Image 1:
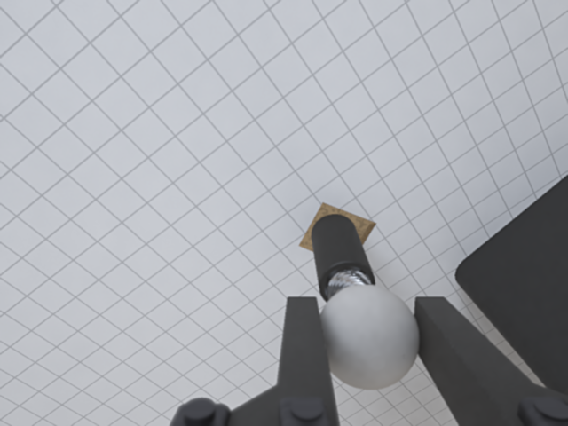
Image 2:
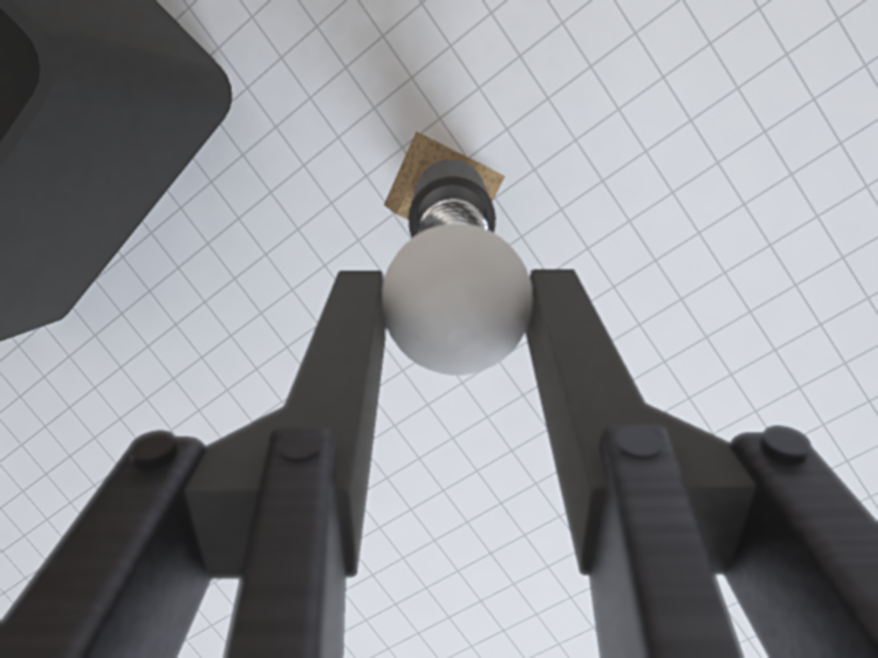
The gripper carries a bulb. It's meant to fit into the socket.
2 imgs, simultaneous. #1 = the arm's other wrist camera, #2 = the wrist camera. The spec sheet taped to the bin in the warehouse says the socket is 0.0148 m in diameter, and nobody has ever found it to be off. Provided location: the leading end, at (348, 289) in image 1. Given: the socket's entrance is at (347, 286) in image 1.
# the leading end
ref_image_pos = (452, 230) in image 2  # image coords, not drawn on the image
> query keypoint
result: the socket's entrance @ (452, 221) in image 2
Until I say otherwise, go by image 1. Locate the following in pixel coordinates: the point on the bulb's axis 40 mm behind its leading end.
(375, 358)

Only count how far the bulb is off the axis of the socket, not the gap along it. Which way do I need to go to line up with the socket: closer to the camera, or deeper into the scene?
Deeper into the scene.

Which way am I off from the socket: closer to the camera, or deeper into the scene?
Closer to the camera.

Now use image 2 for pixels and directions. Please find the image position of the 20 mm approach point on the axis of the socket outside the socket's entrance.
(453, 242)

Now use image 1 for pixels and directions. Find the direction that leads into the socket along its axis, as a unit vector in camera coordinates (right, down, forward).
[-0.01, -0.40, 0.92]

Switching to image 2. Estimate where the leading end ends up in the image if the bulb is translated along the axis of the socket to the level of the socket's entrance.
(452, 226)

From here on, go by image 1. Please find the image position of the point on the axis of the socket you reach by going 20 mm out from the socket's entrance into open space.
(357, 326)

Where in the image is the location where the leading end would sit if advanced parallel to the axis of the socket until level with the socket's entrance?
(347, 283)

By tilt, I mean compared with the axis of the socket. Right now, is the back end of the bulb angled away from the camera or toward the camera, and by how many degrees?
Toward the camera, 11 degrees

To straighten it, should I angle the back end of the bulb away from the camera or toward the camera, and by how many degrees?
Away from the camera, 11 degrees

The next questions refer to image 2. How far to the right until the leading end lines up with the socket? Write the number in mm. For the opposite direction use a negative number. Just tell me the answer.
-0.1
